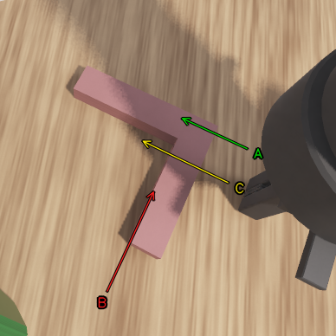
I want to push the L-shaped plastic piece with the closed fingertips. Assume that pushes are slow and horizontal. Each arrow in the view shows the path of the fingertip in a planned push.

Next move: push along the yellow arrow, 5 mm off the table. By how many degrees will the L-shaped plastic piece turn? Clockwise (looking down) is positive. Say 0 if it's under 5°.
0

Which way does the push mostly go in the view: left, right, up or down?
left

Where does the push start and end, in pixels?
From [228, 182] to [143, 141]
